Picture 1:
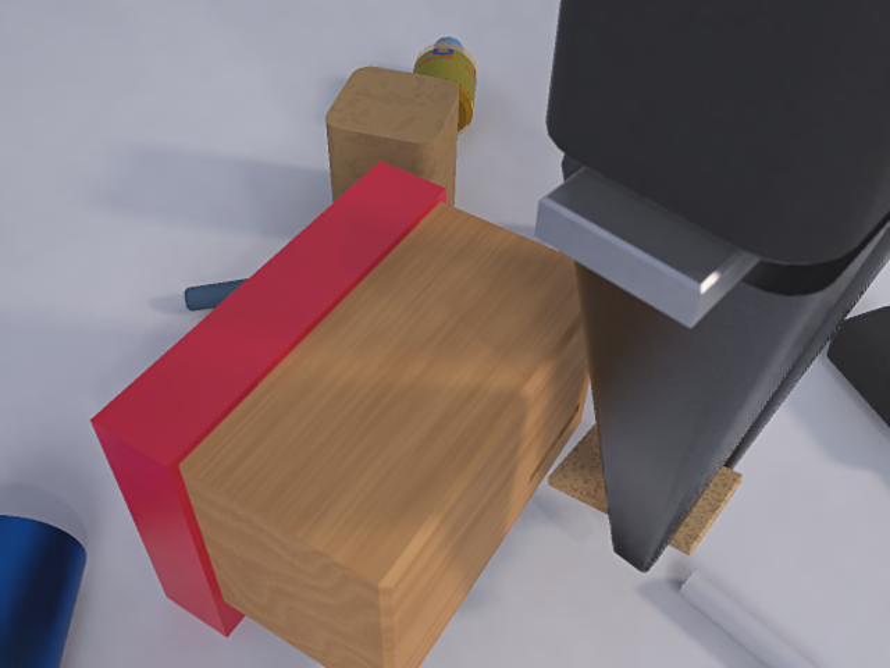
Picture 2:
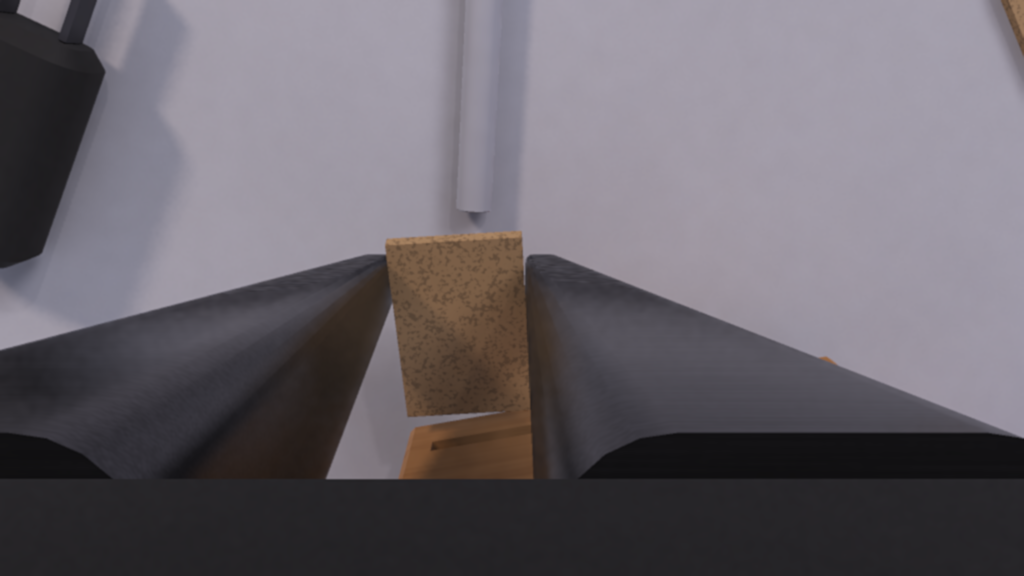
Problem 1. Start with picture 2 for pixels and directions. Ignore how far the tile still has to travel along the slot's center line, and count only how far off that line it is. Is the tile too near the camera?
No
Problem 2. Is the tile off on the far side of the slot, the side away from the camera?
Yes
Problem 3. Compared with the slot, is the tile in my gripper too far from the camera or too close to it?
It's too far from the camera.
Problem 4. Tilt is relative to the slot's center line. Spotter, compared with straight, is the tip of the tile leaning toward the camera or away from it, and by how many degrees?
Away from the camera, 14°
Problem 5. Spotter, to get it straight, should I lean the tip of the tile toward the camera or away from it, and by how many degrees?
Toward the camera, 14°
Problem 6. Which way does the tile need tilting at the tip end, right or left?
Right
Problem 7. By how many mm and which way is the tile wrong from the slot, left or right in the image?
4.1 mm left
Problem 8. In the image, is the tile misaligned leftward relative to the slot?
Yes
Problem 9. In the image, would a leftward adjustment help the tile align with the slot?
No
